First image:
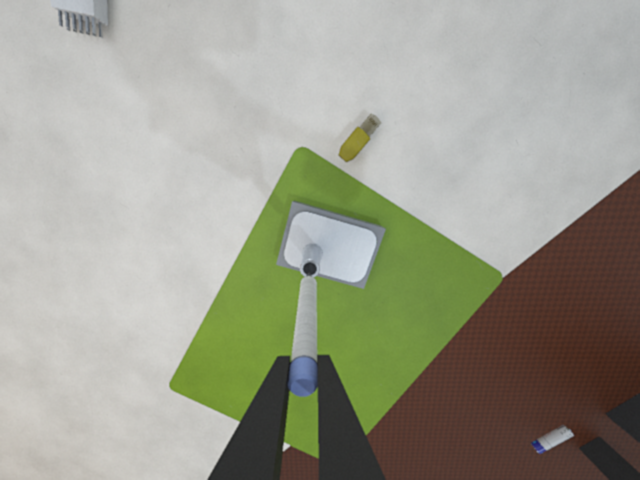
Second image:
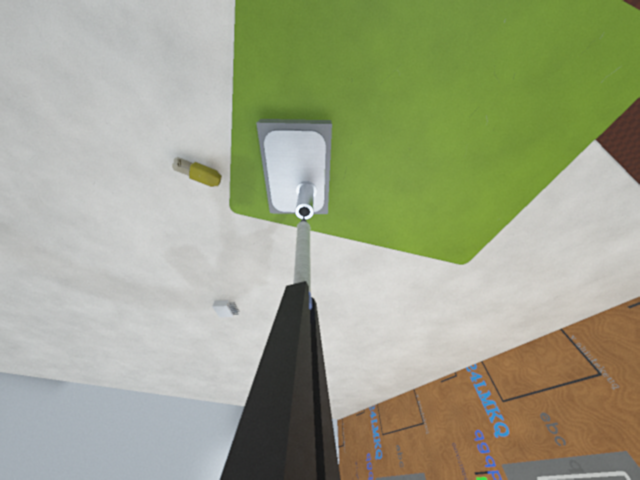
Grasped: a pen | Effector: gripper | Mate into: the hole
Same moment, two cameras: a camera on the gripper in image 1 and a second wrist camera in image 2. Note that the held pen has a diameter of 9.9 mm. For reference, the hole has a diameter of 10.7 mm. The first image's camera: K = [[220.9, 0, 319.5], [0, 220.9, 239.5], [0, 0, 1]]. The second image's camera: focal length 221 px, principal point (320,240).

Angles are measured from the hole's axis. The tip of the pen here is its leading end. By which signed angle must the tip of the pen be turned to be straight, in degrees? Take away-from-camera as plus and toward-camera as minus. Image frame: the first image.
+3°
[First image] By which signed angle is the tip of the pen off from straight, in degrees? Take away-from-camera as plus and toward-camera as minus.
-3°
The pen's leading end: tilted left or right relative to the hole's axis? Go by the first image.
Left
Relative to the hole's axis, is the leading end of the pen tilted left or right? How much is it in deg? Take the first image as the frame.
Left, 3°
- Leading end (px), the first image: (309,273)
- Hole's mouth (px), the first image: (309,268)
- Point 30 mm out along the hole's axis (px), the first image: (306,287)
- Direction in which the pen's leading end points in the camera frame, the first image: [-0.02, -0.30, 0.95]
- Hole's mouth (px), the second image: (304,211)
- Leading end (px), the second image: (303,216)
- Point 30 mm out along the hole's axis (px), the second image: (302,234)
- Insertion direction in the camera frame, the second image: [0.00, -0.64, 0.77]
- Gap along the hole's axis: 7.7 mm
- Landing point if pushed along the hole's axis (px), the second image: (304,211)
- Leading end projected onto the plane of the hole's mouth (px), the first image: (309,268)
